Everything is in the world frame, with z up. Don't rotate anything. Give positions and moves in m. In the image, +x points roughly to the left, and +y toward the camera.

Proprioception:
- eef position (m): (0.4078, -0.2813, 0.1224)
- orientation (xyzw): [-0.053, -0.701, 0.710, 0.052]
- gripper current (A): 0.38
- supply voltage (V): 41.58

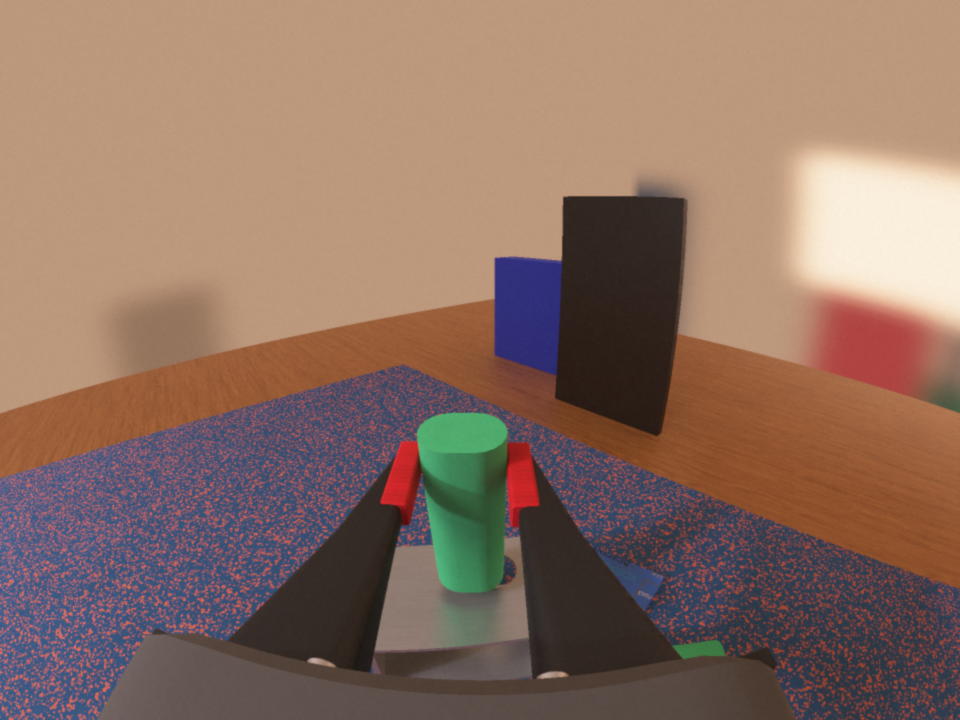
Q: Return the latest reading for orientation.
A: [-0.053, -0.701, 0.710, 0.052]
